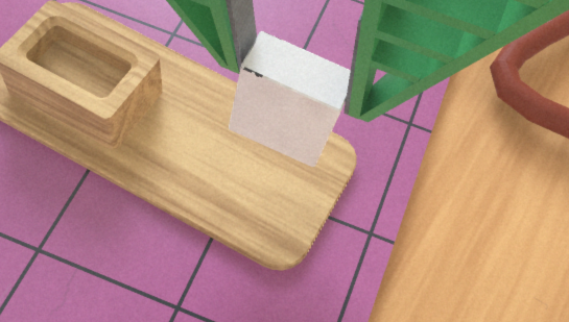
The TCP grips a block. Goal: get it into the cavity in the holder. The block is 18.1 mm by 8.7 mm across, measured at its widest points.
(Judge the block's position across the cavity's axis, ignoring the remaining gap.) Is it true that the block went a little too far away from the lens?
No

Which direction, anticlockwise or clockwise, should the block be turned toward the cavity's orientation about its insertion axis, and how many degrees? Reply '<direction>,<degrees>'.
clockwise,6.5

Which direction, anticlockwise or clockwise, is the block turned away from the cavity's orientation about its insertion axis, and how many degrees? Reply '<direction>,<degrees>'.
anticlockwise,6.5

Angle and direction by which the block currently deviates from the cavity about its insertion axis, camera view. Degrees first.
6.5° counterclockwise

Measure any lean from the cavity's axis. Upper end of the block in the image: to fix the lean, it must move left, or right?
left

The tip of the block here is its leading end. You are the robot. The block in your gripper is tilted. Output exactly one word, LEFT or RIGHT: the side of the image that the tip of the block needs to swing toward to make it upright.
RIGHT

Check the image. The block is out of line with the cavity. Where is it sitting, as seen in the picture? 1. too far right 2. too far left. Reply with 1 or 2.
1

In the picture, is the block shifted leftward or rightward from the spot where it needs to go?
It's shifted rightward.

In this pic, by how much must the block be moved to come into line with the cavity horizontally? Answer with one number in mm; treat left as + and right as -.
+38 mm

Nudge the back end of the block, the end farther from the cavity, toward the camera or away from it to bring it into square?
Away from it

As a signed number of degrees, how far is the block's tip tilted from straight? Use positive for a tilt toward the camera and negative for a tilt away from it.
-2.6°
